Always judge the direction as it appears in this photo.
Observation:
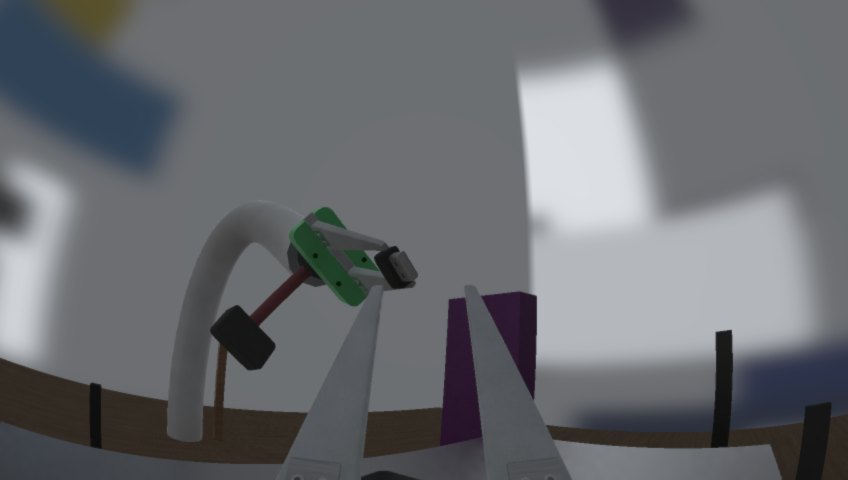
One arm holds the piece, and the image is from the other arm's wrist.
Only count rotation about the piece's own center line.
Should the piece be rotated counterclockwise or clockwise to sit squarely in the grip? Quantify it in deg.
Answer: Counterclockwise, 9°
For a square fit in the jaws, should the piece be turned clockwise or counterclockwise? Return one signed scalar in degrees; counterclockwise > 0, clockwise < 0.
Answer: +9
